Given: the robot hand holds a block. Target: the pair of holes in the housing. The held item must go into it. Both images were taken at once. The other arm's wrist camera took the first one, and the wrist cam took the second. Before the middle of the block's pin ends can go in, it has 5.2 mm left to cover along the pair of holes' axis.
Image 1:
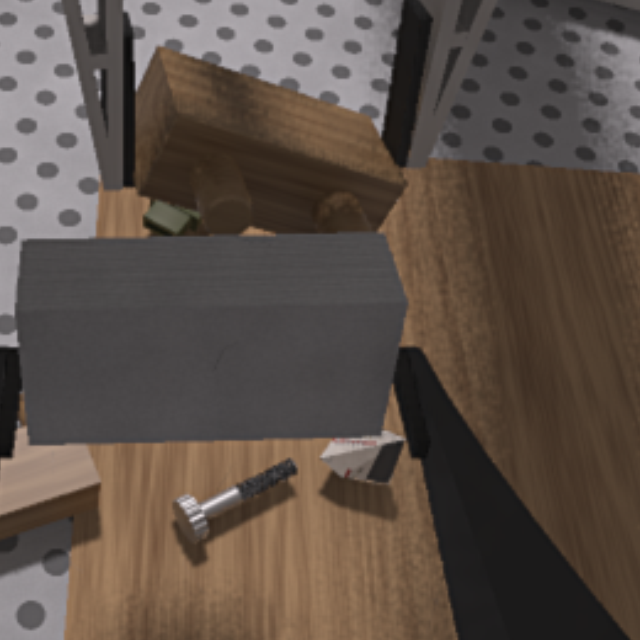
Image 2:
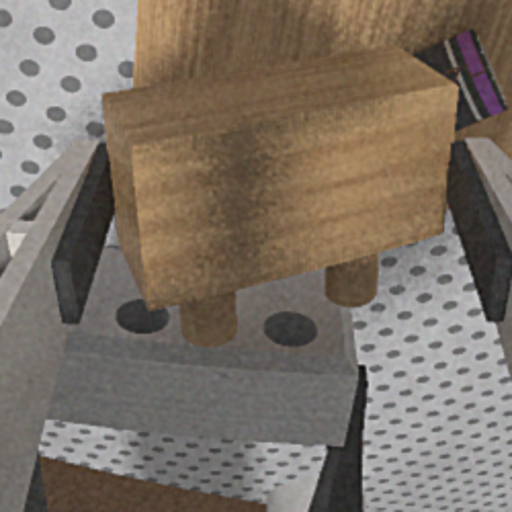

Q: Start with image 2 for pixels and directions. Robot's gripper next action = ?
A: Tilt the block's back end 6° to the right, pivoting on its leading end. Roll it 23° clockwise, as seen from its back end. Move the block 10.7 mm to the left and 1.8 mm further from the camera. Then slide it straight in.
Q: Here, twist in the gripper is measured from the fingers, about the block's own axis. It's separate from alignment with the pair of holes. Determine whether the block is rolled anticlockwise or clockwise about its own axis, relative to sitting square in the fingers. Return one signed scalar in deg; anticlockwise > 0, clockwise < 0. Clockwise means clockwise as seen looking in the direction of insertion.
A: 23
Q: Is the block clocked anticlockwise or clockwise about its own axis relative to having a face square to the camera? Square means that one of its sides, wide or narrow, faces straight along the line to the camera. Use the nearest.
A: anticlockwise
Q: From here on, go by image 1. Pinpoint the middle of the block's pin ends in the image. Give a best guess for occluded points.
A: (293, 236)
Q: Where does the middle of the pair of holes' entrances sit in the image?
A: (234, 266)
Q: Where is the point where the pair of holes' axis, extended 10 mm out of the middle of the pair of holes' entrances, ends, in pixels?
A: (229, 231)
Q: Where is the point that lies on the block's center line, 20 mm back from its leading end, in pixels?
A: (268, 173)
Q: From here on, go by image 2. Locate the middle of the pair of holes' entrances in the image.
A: (216, 323)
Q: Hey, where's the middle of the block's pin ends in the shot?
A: (282, 312)
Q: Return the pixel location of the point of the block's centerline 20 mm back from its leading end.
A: (281, 210)
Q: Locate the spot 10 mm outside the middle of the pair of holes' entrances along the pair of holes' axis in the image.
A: (219, 276)
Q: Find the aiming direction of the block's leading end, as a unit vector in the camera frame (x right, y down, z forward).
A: [0.01, 0.93, 0.38]
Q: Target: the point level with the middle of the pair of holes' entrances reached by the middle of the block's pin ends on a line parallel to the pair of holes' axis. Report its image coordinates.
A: (279, 336)
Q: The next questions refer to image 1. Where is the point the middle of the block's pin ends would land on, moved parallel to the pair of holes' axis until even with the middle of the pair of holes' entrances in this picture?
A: (297, 255)
